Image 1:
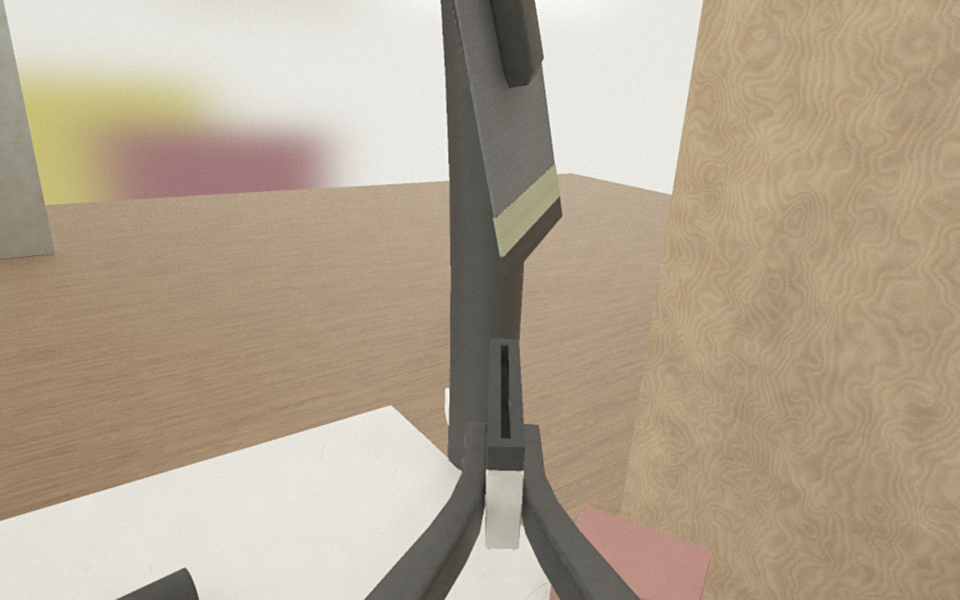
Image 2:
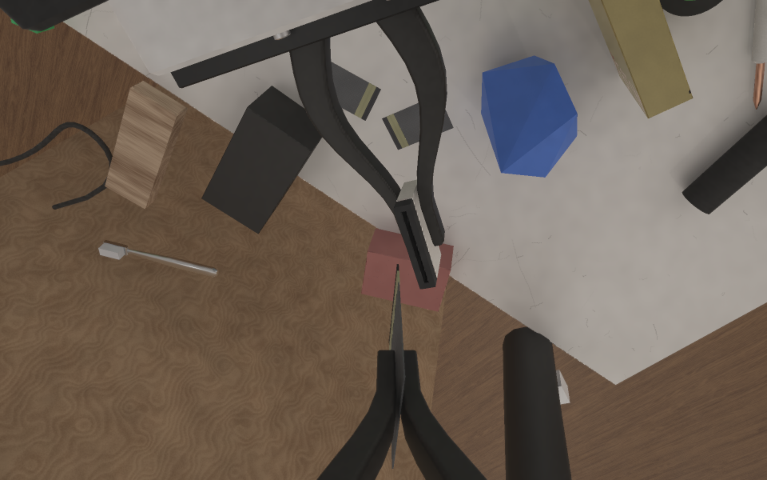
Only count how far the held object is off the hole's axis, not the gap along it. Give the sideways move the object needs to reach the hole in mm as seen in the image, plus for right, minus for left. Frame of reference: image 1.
-4.3 mm

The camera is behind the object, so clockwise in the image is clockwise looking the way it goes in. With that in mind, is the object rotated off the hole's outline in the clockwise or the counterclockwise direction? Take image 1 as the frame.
It's rotated off in the clockwise direction.

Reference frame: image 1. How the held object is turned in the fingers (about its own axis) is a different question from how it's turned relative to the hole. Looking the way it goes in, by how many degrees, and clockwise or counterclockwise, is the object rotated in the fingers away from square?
It's rotated 5° clockwise away from square.

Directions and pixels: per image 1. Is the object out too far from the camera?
Yes

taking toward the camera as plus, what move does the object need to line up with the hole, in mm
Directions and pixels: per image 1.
+4.1 mm

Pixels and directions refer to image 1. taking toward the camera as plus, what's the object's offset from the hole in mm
-4.1 mm

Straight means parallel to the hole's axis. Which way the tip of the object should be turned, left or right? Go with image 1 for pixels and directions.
It should be turned to the left.

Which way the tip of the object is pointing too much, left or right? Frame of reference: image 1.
It points too much to the right.
